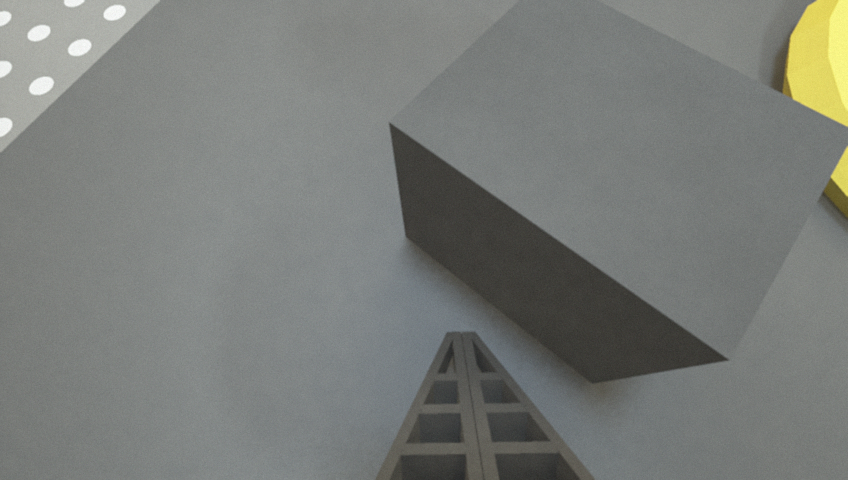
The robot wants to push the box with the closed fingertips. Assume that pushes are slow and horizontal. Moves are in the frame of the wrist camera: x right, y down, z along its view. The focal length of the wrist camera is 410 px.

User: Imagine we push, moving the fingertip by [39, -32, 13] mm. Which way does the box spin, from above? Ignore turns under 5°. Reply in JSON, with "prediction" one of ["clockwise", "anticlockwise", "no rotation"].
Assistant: {"prediction": "anticlockwise"}

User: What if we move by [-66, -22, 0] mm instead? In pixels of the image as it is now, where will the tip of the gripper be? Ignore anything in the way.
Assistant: [254, 268]

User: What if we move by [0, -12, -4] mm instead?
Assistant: [462, 302]

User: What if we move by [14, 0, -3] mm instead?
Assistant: [507, 341]
